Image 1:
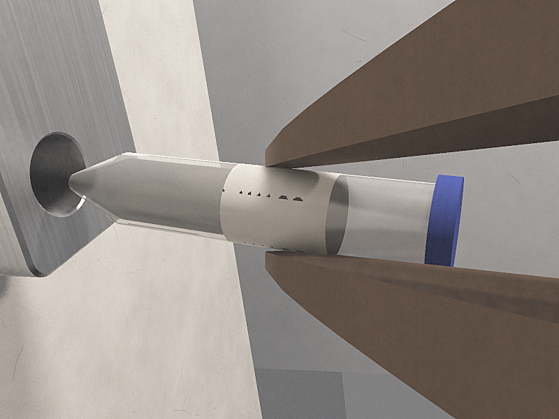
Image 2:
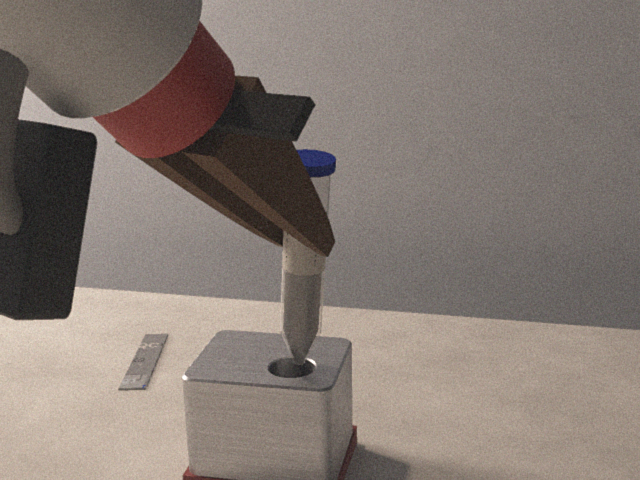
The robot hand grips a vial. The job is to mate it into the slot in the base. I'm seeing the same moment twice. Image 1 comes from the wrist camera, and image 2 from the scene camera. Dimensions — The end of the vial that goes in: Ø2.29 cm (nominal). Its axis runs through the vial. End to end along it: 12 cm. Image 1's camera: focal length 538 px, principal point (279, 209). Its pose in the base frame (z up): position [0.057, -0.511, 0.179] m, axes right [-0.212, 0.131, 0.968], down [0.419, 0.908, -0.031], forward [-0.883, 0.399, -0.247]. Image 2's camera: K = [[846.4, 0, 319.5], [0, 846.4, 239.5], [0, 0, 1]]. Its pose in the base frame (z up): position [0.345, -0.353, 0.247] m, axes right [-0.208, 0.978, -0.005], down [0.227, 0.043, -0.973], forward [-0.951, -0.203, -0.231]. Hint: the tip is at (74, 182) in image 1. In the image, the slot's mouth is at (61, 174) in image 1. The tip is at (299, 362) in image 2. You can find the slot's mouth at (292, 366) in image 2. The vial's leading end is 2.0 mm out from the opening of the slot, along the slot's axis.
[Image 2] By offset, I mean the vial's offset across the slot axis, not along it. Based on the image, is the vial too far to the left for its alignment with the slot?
No

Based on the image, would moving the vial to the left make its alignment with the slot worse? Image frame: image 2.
No

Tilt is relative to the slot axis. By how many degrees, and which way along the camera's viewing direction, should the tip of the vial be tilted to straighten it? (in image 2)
6° toward the camera

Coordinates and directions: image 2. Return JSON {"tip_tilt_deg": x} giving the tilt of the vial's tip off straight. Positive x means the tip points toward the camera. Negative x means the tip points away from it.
{"tip_tilt_deg": -6}

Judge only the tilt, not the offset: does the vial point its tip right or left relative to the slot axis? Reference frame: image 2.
Left

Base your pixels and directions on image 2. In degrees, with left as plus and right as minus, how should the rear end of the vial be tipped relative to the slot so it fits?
+4°

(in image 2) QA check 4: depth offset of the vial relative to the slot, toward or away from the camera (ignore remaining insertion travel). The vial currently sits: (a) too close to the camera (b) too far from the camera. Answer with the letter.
b

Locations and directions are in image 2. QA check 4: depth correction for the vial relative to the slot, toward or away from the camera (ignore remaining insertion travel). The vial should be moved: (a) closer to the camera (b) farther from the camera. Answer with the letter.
a
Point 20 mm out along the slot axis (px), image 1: (114, 173)
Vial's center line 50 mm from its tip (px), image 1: (209, 199)
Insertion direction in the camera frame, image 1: [-0.95, 0.00, 0.31]
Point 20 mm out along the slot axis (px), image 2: (290, 333)
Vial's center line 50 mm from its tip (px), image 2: (303, 282)
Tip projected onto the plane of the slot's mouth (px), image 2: (299, 365)
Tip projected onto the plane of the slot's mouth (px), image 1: (69, 182)
